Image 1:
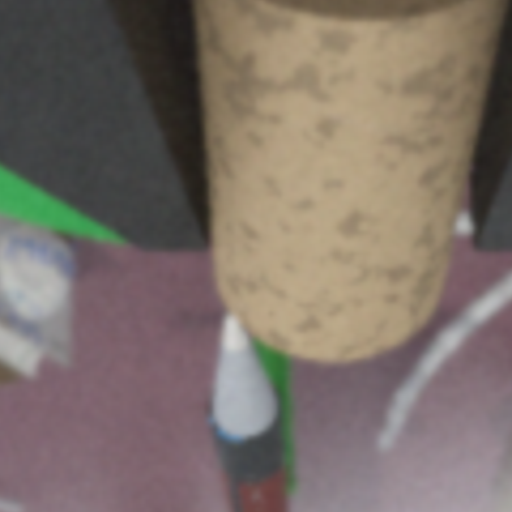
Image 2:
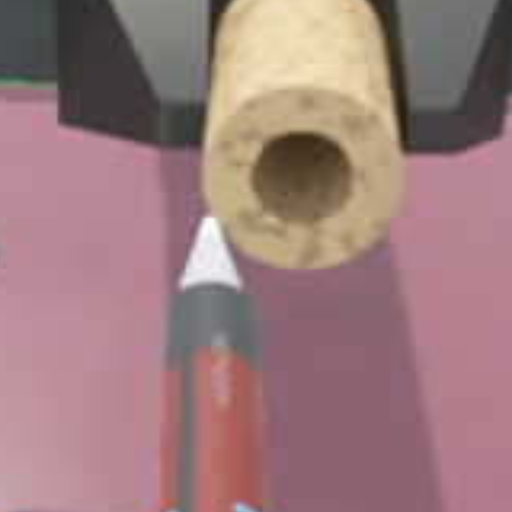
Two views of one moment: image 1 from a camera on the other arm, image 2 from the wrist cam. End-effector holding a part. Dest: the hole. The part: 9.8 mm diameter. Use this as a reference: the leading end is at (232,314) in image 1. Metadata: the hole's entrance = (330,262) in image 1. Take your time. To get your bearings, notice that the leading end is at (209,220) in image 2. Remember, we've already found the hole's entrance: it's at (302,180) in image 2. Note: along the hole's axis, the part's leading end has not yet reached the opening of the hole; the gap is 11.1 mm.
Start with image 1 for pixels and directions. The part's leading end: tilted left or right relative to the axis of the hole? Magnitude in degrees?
left, 2.4°
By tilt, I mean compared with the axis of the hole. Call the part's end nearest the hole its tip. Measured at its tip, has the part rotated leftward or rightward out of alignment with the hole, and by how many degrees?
Leftward, 2.4°
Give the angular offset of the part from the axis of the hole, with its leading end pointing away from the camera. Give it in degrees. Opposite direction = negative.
-1.2
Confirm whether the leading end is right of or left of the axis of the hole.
left
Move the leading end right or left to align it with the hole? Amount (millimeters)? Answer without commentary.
right, 10.6 mm
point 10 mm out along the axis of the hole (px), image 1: (326,315)
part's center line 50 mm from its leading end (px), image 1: (256,491)
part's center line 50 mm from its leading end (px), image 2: (212,480)
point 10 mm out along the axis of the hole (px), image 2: (303,216)
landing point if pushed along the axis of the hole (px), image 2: (213,180)
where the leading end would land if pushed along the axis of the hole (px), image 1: (228,254)
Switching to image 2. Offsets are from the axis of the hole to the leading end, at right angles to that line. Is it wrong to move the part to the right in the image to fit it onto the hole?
No
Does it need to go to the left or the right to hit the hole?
right
